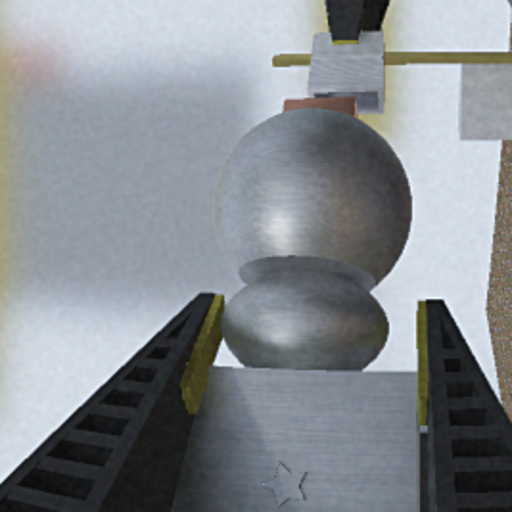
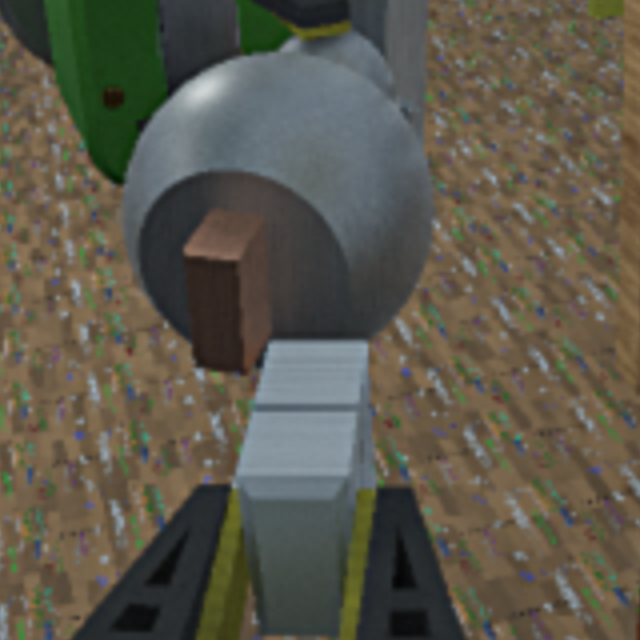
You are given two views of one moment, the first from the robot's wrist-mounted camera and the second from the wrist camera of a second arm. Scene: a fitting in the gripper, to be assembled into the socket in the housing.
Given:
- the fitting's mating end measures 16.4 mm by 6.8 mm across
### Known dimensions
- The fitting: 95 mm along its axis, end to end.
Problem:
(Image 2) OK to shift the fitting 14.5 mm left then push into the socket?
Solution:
Not yet. That move goes the wrong way. Swing the fitting's rear end 8.0° left and 4.4° farther from the camera, pivoting on its tip. Roll it 2.9° clockwise, as seen from its rear end. Move the fitting 14.5 mm right. Then slide it straight in.

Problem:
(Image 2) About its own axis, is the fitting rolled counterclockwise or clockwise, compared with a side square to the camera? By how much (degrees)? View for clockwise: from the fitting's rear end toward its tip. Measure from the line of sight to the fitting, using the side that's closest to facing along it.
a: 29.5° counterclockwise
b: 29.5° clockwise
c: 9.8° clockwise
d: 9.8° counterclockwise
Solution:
b
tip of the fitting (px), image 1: x=321, y=106
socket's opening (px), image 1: x=346, y=101
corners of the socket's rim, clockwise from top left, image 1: x=313, y=92, x=377, y=91, x=378, y=110, x=316, y=111
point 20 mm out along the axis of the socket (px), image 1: x=343, y=161
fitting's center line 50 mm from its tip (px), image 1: x=304, y=319
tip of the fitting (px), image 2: x=215, y=316
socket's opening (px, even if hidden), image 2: x=324, y=421
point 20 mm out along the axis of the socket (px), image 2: x=341, y=324
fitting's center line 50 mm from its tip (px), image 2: x=325, y=137
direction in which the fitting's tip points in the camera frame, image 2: [-0.15, 0.45, -0.88]
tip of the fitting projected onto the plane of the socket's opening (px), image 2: x=191, y=388
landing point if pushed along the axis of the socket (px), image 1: x=326, y=62
